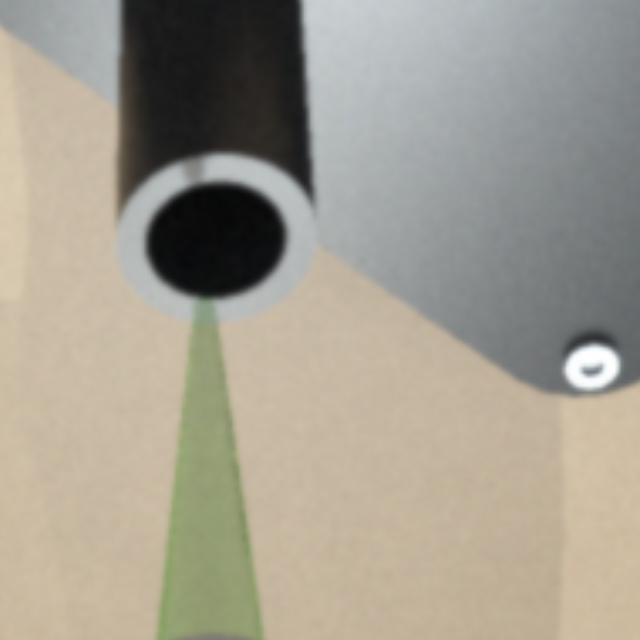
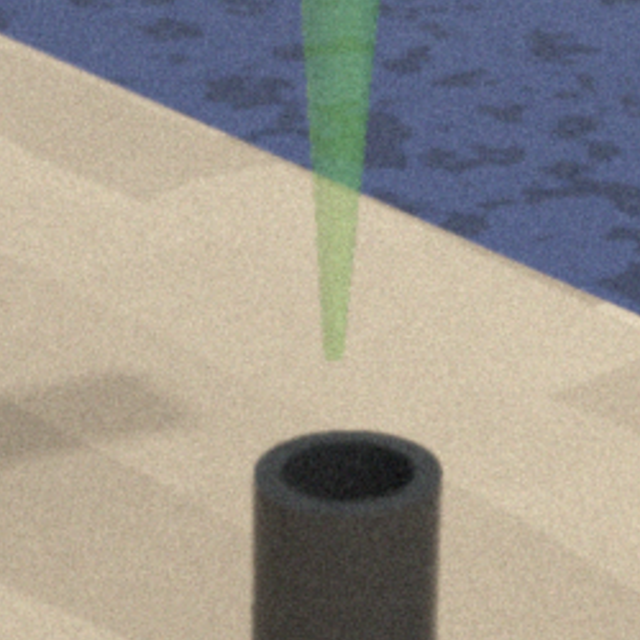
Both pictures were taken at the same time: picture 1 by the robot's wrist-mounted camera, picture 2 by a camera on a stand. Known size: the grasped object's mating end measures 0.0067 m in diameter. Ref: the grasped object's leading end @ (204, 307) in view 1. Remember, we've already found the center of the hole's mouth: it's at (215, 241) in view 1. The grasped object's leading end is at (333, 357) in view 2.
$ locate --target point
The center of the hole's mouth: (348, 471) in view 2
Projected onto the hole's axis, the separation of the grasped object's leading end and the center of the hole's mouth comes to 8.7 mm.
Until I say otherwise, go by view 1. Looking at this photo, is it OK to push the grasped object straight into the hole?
Yes. It's lined up and straight, so guide it straight in.
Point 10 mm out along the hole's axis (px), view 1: (217, 329)
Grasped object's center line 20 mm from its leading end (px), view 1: (207, 501)
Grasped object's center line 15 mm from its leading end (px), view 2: (337, 155)
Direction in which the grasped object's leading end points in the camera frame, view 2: [-0.07, 0.95, 0.32]
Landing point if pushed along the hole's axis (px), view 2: (331, 470)
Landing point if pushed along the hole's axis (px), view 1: (203, 230)
